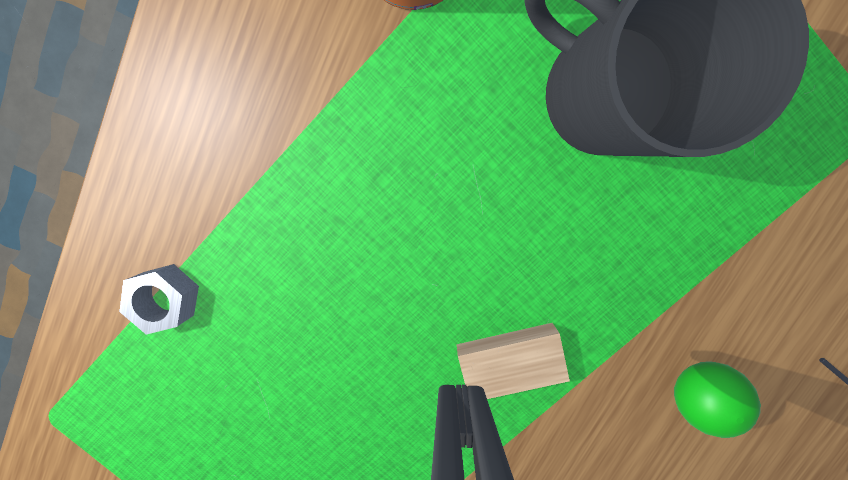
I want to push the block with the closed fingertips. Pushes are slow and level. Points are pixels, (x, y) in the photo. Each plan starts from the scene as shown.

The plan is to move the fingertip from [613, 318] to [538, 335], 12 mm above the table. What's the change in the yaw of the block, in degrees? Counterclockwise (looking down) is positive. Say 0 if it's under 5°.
13

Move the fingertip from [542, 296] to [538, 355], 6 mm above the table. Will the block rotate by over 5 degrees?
Yes

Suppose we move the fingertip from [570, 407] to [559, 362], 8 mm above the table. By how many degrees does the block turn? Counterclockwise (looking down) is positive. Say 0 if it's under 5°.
15

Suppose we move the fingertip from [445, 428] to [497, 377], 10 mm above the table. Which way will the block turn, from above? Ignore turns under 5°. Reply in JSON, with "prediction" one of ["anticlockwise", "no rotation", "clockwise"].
{"prediction": "clockwise"}

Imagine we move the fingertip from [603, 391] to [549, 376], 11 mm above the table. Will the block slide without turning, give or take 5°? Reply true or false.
false

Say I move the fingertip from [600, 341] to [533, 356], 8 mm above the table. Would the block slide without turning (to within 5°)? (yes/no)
yes

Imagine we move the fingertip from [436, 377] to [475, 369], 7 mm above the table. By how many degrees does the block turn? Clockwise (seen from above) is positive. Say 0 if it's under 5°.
0

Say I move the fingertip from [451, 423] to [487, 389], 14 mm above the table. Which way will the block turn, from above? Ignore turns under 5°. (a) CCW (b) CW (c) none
b

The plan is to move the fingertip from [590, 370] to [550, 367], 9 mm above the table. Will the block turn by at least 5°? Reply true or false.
false
